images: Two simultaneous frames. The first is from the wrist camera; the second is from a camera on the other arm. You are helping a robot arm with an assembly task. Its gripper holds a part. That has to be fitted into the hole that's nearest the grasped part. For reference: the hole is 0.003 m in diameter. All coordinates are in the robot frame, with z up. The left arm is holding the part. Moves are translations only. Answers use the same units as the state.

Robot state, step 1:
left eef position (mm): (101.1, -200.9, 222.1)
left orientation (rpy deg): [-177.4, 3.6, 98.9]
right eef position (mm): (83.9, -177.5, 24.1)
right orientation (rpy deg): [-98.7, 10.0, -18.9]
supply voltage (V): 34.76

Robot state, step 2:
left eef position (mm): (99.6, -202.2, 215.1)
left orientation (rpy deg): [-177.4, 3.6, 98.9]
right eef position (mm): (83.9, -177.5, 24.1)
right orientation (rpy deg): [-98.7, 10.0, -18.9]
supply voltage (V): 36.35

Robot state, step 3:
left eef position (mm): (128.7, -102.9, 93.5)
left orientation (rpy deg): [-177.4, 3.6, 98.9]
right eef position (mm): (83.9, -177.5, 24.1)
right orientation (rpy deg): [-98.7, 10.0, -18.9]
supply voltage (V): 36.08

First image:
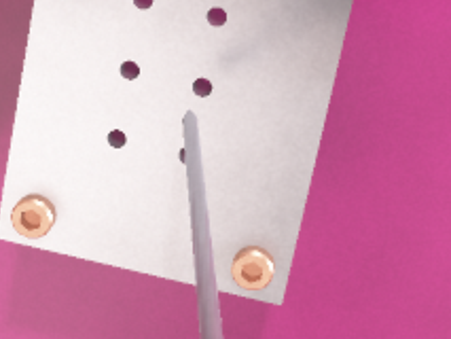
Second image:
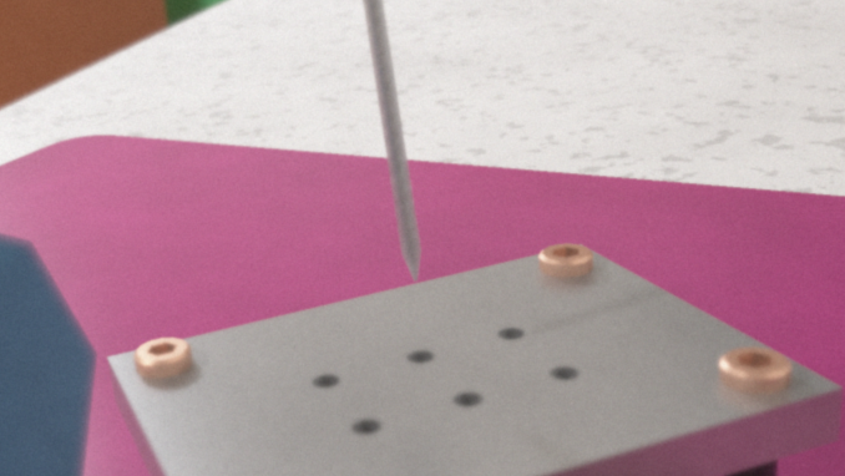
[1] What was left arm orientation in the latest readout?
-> [-177.4, 3.6, 98.9]
